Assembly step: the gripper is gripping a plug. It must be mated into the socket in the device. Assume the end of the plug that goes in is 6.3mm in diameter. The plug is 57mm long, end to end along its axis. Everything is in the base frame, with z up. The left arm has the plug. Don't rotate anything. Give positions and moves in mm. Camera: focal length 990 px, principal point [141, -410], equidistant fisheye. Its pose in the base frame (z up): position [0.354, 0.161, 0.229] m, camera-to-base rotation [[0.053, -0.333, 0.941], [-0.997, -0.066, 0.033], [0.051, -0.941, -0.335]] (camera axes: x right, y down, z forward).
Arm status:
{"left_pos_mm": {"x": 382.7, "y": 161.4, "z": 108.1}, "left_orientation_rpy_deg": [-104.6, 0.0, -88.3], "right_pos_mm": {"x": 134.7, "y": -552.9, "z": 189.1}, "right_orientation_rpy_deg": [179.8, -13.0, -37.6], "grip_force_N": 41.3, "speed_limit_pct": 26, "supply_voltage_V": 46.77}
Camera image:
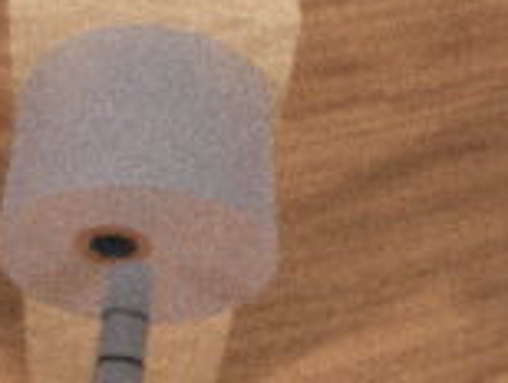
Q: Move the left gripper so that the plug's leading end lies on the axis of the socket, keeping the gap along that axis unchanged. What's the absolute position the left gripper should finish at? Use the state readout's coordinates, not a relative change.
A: {"x": 382.7, "y": 164.2, "z": 105.4}
